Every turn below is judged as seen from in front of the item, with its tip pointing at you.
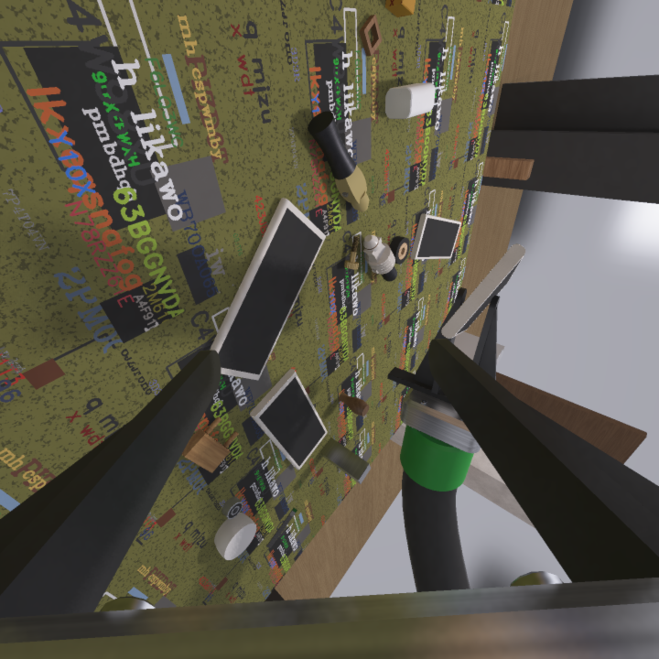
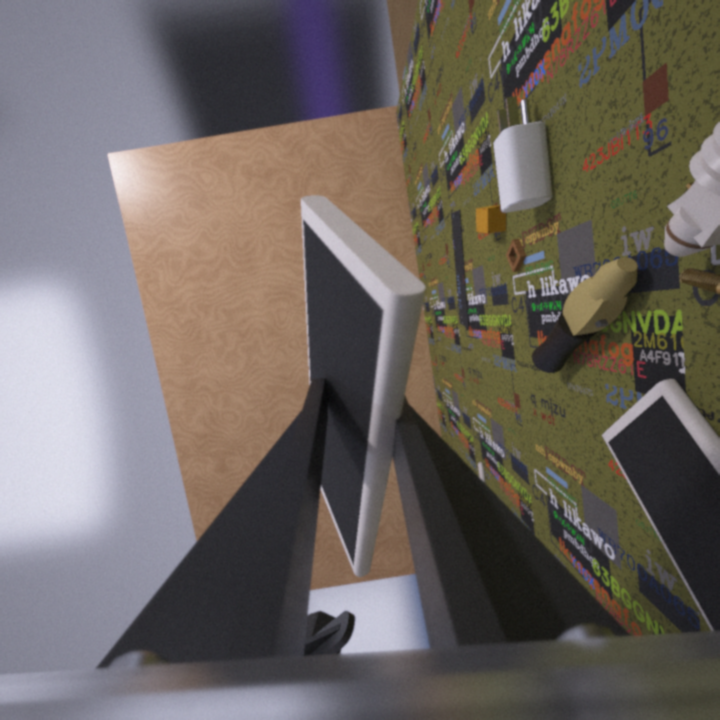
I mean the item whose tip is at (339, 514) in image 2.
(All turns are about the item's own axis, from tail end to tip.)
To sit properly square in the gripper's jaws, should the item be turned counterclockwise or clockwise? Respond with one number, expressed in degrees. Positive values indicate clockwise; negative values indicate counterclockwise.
-22
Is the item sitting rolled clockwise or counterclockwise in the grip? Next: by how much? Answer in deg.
22° clockwise
